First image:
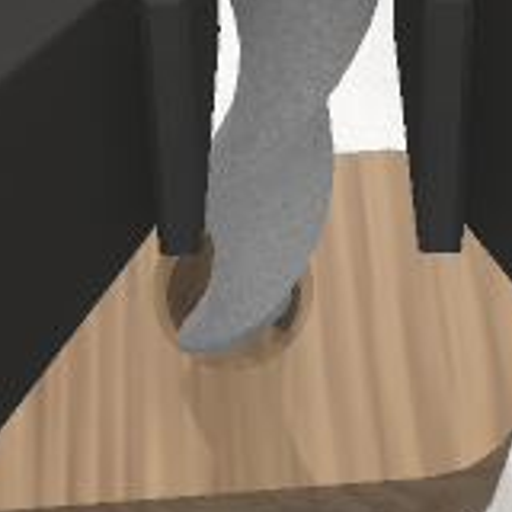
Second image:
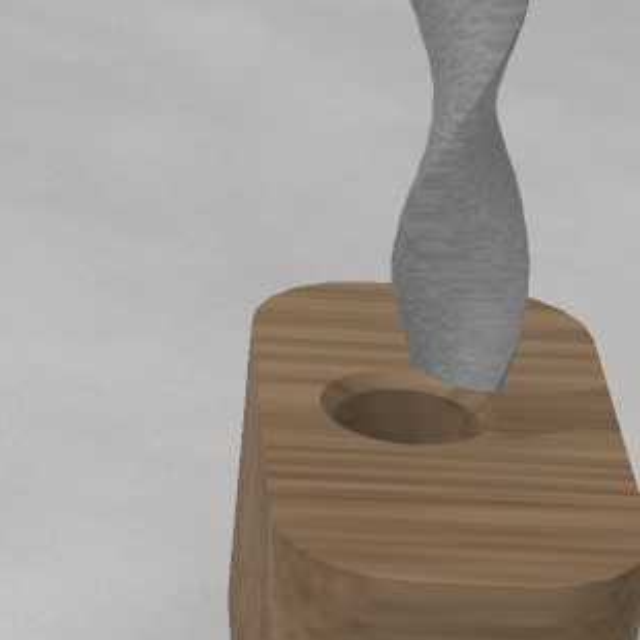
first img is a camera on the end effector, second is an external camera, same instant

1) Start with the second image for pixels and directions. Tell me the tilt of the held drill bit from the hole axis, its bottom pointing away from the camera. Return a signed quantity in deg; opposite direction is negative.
-6.6
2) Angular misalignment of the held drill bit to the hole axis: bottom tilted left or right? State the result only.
right
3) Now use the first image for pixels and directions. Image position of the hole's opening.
x=232, y=287
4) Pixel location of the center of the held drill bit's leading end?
x=235, y=314
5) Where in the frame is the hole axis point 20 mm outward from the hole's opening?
x=220, y=190
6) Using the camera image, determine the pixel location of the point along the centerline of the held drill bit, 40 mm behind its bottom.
x=279, y=51
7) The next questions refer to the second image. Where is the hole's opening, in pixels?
x=408, y=406
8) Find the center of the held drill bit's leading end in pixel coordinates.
x=457, y=372
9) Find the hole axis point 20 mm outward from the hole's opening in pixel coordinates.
x=432, y=185
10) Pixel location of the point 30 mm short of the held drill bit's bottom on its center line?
x=466, y=19
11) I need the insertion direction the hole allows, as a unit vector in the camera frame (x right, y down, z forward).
[-0.02, 0.89, 0.45]
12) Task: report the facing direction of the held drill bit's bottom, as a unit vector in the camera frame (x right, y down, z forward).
[0.04, 0.94, 0.34]
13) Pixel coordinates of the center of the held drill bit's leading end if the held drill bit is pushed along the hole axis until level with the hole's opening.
x=453, y=407
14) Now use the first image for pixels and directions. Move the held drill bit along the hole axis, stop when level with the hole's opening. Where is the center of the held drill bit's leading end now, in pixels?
x=237, y=328
